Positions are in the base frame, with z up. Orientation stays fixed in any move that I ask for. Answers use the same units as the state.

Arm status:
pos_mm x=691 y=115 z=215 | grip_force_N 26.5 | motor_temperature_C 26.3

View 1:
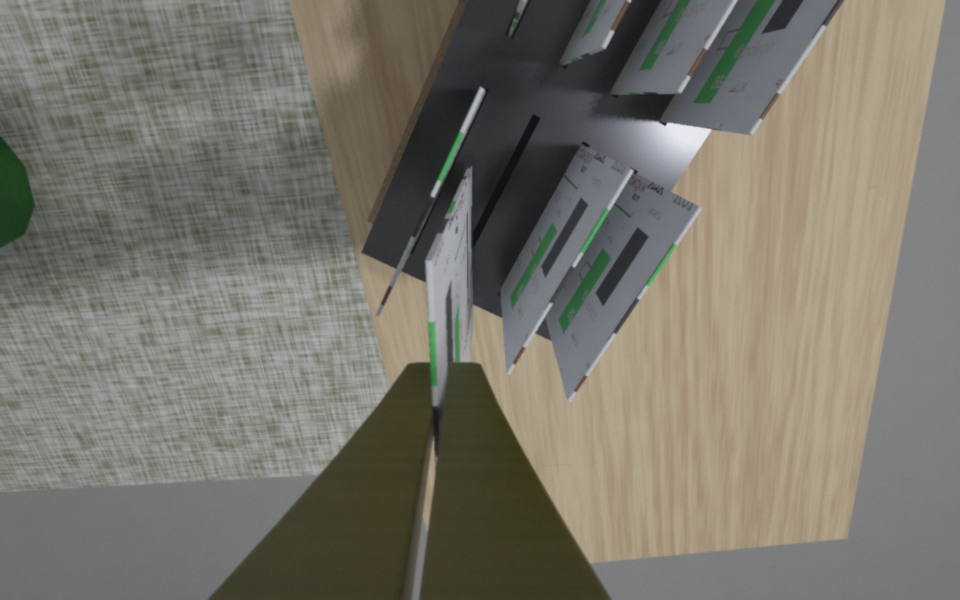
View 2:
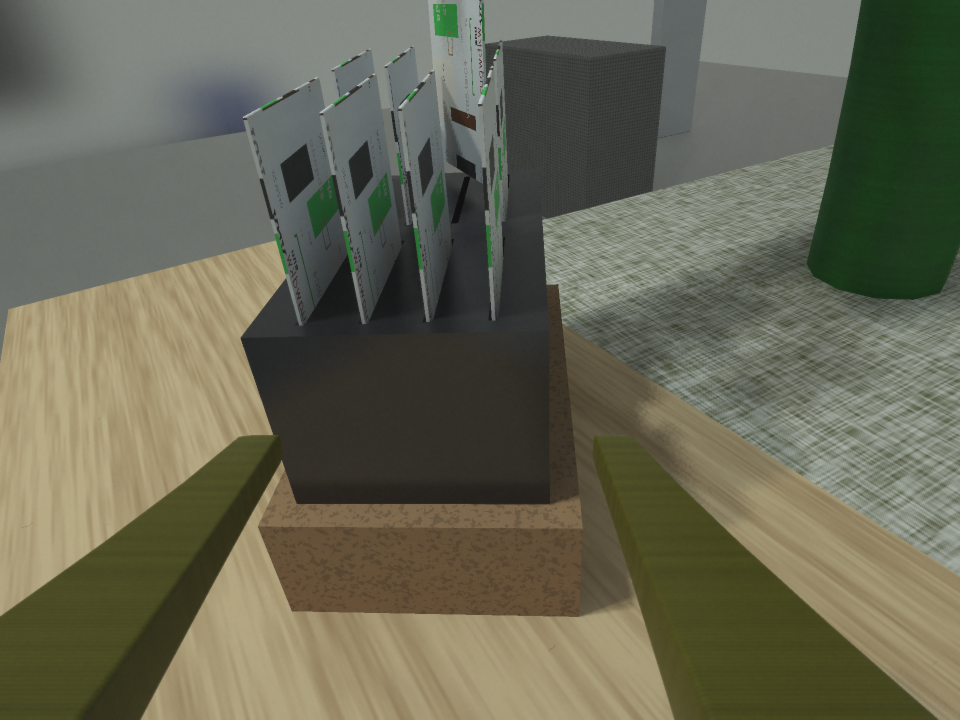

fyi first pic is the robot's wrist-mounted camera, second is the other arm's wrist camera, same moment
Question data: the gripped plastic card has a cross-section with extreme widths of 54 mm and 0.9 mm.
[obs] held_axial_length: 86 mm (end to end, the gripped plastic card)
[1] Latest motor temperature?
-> 26.3 C
